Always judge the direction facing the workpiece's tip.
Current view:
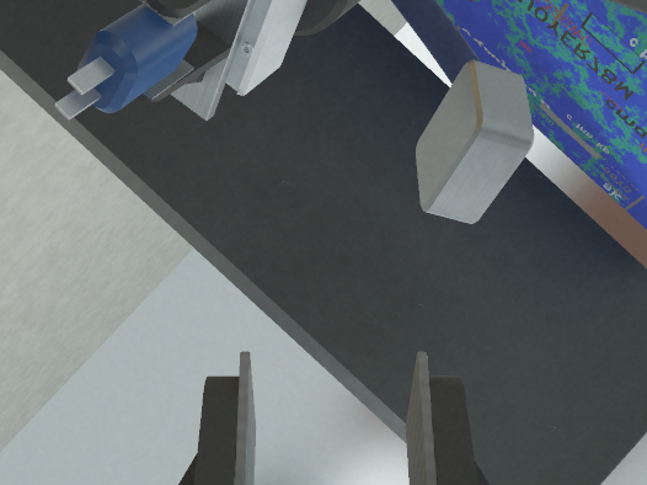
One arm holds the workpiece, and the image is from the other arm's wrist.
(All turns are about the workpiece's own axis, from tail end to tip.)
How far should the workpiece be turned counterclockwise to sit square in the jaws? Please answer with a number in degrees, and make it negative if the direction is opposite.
12
